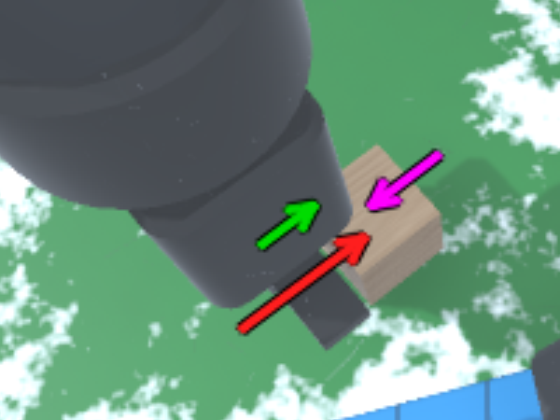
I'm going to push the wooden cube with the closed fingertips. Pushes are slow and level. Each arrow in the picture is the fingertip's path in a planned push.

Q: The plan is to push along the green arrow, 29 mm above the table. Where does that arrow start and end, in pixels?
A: From (261, 244) to (313, 205)

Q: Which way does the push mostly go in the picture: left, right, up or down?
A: right

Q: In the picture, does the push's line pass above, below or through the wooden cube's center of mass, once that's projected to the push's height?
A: Above it

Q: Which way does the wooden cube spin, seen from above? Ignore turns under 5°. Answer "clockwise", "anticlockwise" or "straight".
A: clockwise
